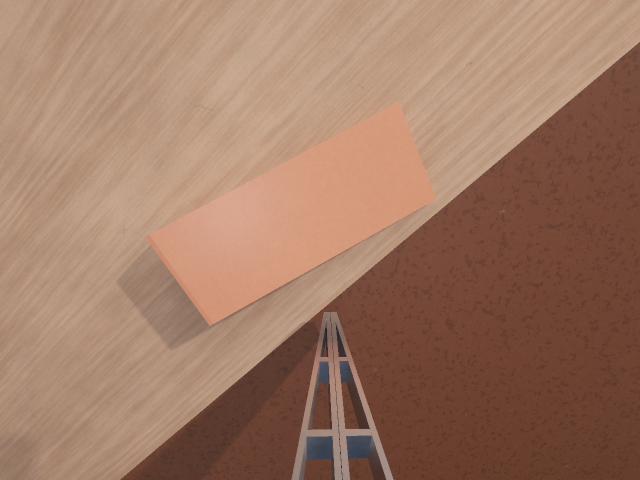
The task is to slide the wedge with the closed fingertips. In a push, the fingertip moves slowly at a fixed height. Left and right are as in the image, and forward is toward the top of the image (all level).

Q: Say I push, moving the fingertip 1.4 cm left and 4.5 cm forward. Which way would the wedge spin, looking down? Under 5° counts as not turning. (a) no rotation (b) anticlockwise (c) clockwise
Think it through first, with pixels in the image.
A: The push goes from (329, 321) to (301, 239).
In the image, it goes mostly up.
The center of mass is at (272, 228).
The push's line passes right of the center of mass.
Pushing up, right of the center of mass, turns it counterclockwise.
Answer: b

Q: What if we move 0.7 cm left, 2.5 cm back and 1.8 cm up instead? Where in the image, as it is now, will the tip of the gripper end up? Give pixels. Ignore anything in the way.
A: (316, 389)

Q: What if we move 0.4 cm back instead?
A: (329, 328)

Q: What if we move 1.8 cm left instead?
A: (294, 322)
